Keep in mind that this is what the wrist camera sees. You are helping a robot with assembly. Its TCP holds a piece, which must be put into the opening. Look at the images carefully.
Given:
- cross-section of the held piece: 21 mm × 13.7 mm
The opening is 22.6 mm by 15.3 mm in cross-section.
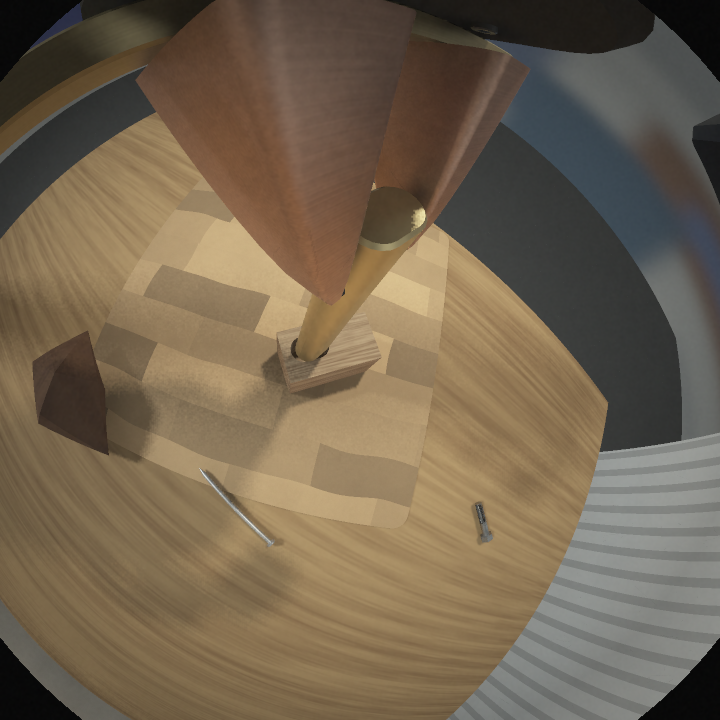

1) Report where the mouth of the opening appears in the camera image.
[310, 347]
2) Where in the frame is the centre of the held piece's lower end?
[312, 345]
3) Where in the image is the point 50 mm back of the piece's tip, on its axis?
[330, 313]
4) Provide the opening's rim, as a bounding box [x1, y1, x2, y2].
[290, 333, 328, 361]
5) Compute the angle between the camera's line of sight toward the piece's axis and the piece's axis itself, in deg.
16°
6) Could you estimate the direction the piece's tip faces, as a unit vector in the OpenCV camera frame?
[-0.29, 0.20, 0.94]
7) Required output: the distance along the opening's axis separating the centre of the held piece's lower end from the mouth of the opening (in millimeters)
7.3 mm
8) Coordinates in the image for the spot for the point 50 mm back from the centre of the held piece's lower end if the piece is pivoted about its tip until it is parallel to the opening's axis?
[327, 302]
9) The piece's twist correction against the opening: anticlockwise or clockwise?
The twist correction is clockwise.
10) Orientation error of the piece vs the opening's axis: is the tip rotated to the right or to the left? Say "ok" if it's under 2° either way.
Left
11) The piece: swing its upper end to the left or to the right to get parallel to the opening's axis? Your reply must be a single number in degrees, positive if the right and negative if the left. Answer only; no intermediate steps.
-3
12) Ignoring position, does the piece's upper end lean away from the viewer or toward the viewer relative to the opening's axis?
Toward
